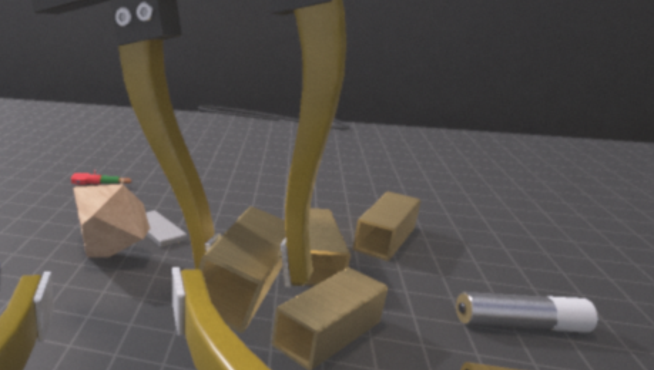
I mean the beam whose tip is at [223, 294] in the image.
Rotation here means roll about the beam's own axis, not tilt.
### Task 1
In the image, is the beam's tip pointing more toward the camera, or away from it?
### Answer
toward
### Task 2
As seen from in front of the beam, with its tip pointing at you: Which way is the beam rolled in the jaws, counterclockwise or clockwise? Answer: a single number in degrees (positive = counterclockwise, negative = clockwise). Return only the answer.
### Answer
-26
